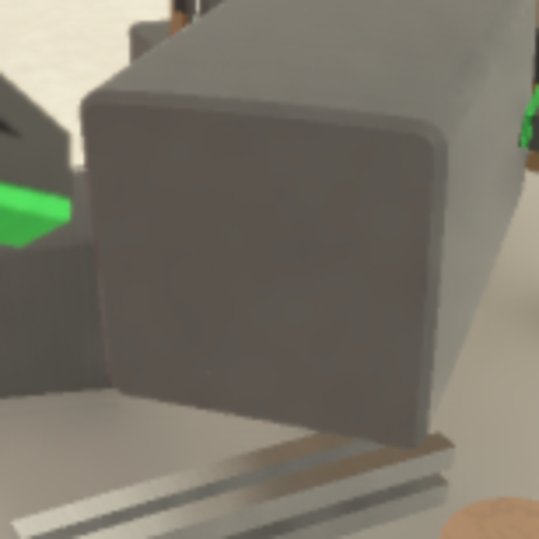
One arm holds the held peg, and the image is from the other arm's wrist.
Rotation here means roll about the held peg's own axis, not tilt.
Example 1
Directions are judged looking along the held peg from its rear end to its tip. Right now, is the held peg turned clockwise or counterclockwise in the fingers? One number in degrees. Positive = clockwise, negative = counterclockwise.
6

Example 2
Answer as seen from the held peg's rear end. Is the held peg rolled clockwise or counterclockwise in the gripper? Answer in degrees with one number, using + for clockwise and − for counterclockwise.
6
